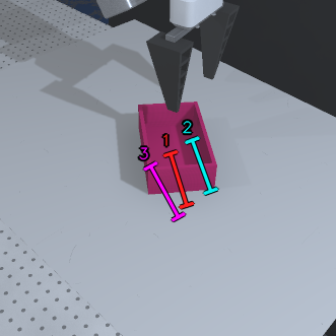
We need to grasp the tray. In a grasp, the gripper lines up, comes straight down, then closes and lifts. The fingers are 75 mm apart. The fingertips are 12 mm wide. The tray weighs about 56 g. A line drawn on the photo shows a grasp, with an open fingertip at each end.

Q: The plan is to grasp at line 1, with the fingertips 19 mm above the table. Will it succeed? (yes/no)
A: yes
